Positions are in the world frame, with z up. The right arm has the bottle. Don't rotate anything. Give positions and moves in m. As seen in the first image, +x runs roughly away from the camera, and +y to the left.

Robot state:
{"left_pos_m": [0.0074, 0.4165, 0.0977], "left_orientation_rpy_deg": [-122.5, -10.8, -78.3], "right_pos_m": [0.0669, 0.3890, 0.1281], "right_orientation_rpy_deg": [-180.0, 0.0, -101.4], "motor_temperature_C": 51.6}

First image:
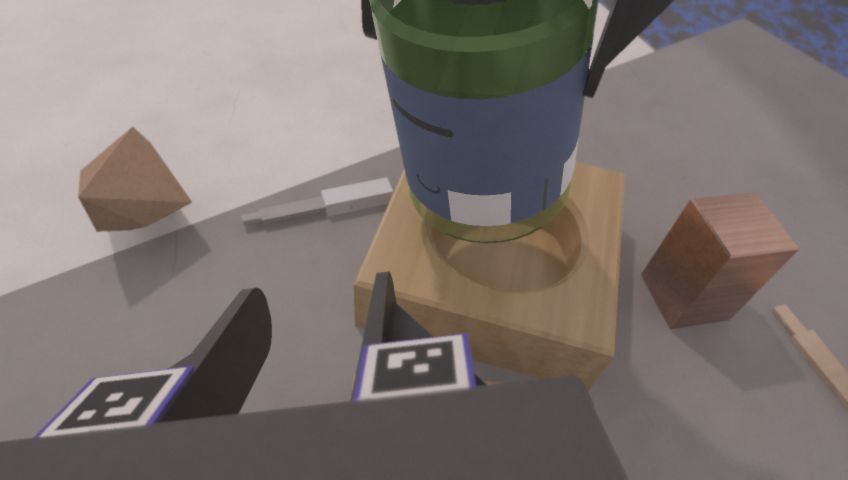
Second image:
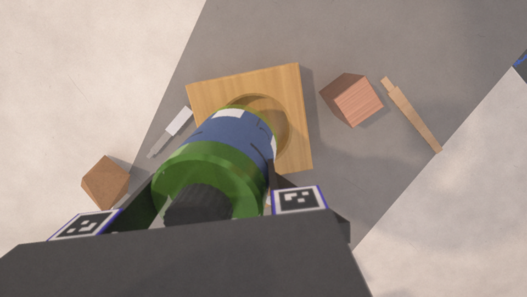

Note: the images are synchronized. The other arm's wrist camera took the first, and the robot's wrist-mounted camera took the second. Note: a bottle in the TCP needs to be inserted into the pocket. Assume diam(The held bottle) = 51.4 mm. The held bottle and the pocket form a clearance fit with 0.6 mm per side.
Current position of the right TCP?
[0.0669, 0.3890, 0.1281]
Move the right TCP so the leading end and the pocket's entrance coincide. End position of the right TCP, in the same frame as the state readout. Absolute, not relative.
[0.0651, 0.3796, 0.1111]
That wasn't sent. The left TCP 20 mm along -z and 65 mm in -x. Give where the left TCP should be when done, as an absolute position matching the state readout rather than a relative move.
[-0.0576, 0.4165, 0.0777]
